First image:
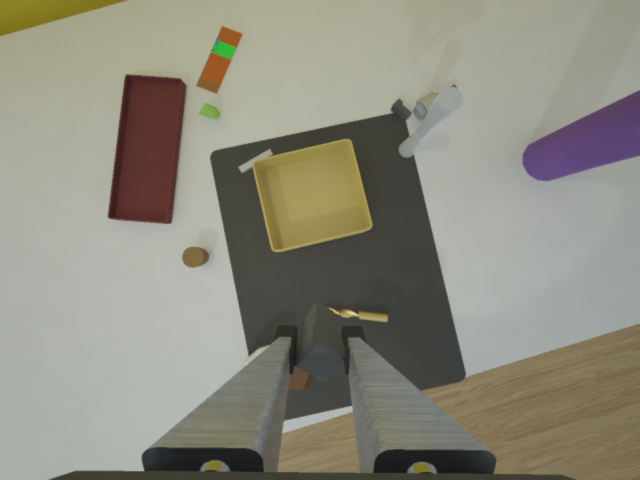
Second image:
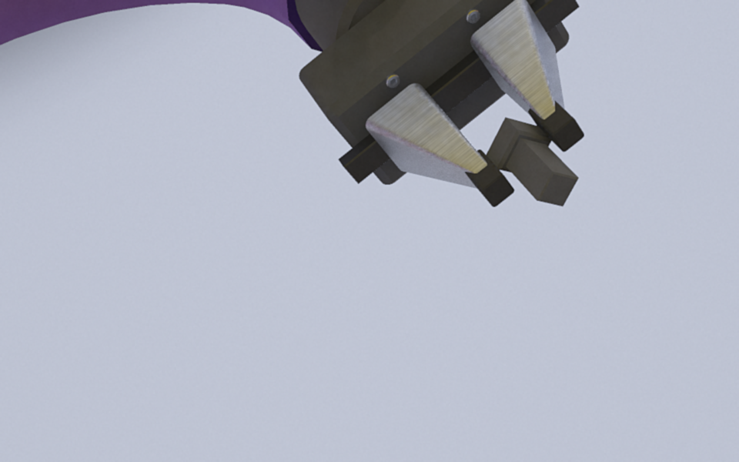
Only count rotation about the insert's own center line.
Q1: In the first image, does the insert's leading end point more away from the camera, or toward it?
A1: Away
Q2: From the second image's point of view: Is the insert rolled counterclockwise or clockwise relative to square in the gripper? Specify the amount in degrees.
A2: 31° counterclockwise
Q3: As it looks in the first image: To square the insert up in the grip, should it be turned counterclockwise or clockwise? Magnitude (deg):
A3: 31° counterclockwise
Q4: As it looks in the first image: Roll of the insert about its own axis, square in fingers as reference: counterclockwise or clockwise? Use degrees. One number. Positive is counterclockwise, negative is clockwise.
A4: -31
